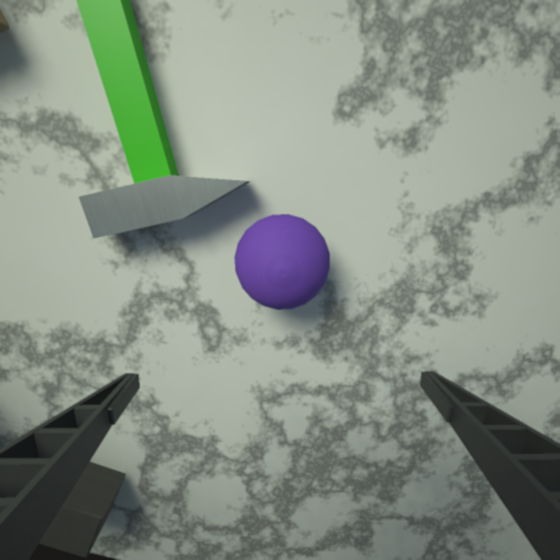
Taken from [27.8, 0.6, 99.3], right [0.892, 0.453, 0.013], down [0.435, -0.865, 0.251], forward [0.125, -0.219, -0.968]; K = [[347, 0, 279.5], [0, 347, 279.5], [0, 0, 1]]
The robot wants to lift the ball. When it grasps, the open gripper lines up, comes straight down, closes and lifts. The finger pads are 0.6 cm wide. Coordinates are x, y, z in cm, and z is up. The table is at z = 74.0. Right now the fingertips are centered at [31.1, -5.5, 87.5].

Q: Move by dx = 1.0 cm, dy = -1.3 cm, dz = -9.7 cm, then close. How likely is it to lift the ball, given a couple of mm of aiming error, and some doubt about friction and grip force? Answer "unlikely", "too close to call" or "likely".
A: unlikely

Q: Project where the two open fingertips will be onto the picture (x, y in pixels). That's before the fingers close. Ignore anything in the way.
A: [203, 323] and [363, 322]
